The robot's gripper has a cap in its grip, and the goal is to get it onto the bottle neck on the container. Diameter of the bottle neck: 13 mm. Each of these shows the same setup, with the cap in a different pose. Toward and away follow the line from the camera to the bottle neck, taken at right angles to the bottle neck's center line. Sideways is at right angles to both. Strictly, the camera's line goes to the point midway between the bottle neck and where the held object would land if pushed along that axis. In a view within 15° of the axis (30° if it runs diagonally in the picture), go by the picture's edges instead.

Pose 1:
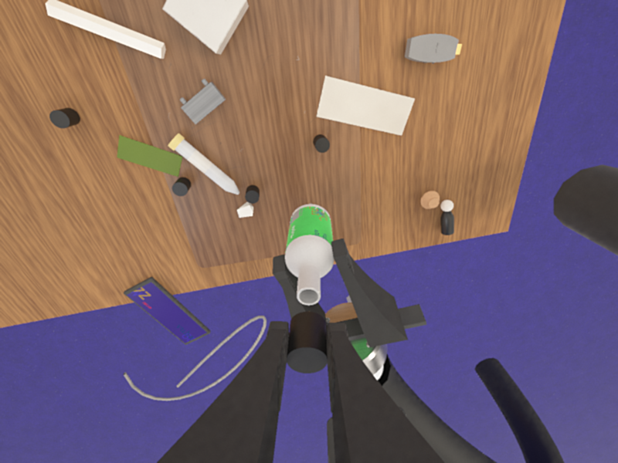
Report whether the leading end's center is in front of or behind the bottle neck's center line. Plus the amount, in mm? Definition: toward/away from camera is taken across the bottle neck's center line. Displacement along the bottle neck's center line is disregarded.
0 mm

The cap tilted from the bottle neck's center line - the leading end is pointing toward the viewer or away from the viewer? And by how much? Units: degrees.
0°
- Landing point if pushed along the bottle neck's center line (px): (308, 296)
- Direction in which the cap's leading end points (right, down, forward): [0.02, -0.51, 0.86]
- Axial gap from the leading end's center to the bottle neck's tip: 19 mm

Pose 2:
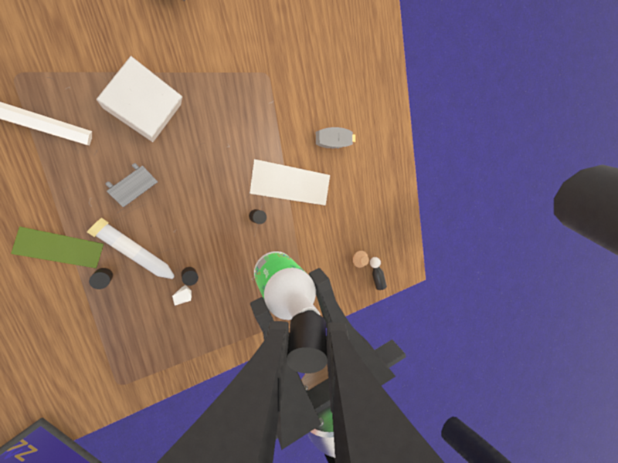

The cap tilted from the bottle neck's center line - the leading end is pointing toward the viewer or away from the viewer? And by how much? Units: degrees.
Toward, 9°
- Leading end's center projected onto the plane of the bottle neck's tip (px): (305, 320)
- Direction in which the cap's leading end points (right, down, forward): [0.02, -0.51, 0.86]
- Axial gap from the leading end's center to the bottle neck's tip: 4 mm
